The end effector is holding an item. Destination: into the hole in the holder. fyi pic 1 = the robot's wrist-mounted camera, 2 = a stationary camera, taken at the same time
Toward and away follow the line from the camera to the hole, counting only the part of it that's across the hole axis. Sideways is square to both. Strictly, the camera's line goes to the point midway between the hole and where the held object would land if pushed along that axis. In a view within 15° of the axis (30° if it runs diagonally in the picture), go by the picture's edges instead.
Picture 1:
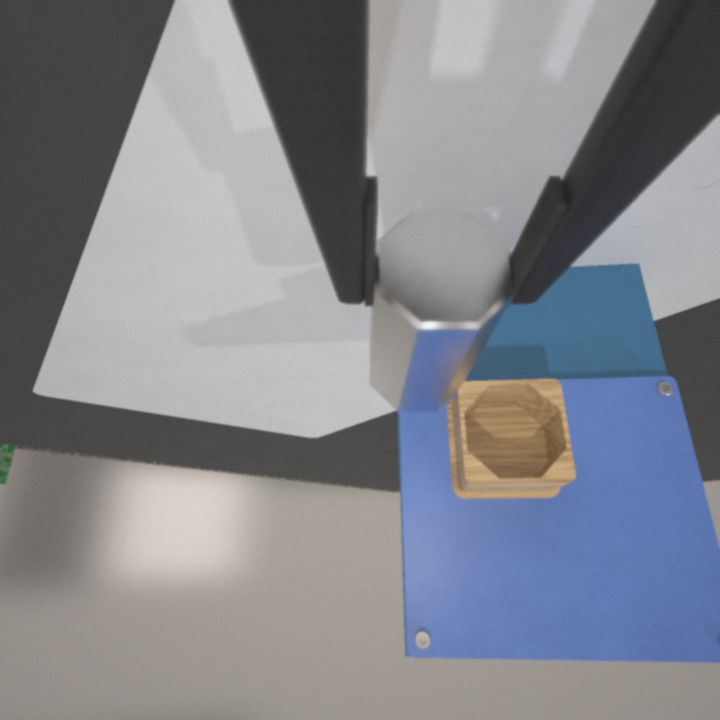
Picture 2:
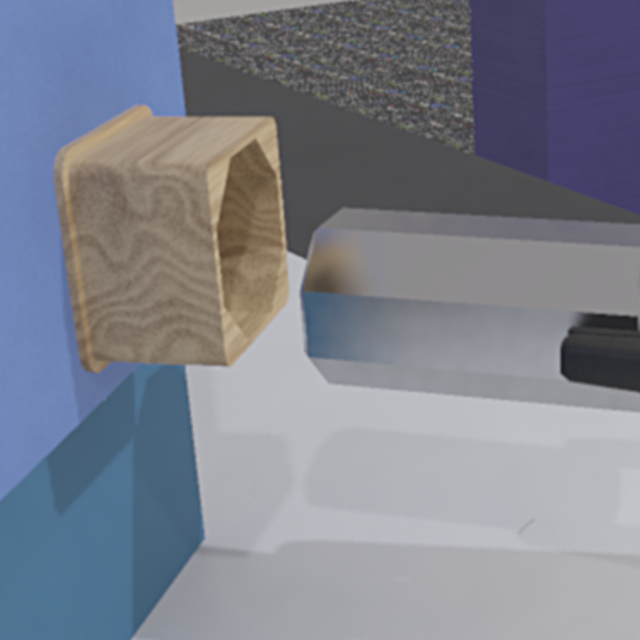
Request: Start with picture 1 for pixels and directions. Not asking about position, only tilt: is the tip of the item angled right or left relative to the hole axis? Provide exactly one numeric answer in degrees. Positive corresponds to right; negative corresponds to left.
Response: -4.6
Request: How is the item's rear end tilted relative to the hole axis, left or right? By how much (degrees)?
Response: 4.6° right
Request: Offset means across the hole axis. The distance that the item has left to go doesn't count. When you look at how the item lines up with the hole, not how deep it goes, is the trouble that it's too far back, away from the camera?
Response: Yes
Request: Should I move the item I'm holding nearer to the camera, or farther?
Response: I should move it nearer.
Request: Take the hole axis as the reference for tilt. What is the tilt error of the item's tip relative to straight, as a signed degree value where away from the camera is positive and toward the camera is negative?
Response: -2.3°
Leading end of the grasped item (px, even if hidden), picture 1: (414, 368)
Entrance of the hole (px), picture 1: (514, 429)
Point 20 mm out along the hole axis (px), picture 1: (527, 413)
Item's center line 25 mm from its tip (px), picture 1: (423, 338)
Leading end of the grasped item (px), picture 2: (330, 295)
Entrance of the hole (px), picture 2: (251, 238)
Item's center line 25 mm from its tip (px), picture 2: (451, 304)
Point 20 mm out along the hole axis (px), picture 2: (363, 241)
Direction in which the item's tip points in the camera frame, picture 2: [-0.95, -0.09, 0.30]
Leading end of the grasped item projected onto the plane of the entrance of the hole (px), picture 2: (314, 295)
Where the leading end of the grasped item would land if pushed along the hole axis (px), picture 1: (414, 371)
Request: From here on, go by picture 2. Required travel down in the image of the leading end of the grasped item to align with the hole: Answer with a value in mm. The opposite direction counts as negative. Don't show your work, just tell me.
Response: -10.0
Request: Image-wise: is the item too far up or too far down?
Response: Too far down
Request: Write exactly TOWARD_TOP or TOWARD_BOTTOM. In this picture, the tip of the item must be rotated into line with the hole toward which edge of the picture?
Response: TOWARD_BOTTOM
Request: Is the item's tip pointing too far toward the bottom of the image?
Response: No
